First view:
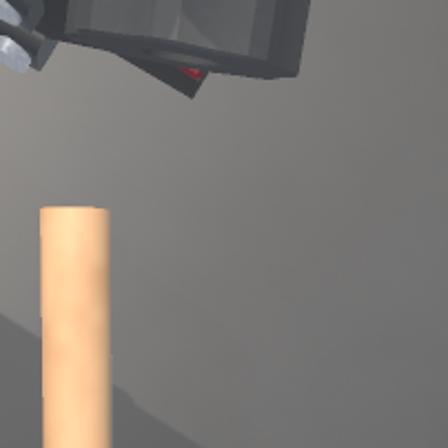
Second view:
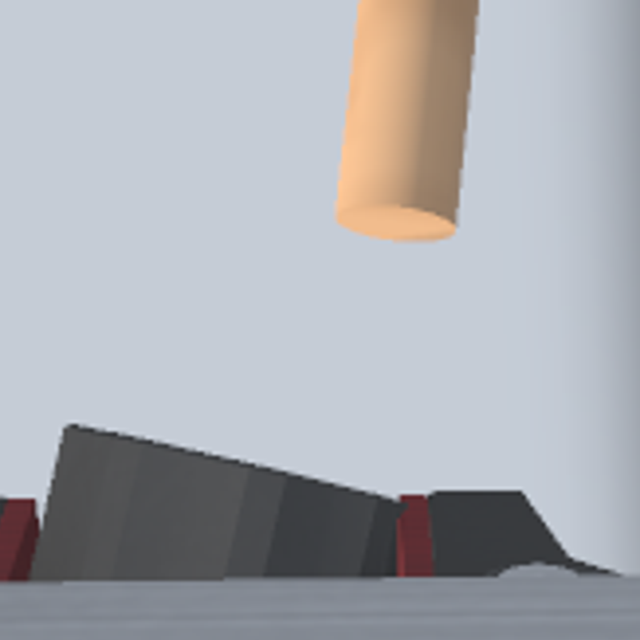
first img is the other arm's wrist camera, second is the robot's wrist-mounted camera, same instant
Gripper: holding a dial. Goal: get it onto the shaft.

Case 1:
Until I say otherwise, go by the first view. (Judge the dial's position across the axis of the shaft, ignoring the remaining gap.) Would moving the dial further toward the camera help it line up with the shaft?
No
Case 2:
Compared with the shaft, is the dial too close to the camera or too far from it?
Too close
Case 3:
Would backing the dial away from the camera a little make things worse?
No
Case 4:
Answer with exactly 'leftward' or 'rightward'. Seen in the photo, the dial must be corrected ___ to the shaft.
leftward
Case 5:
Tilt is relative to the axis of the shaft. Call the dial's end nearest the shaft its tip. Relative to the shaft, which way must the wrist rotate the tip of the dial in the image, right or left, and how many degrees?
Right, 8.0 degrees
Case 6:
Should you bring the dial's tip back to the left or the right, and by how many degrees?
The right, 8.0°
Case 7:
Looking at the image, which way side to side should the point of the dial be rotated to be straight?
Right
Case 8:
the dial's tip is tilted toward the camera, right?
no
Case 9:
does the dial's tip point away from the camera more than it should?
yes
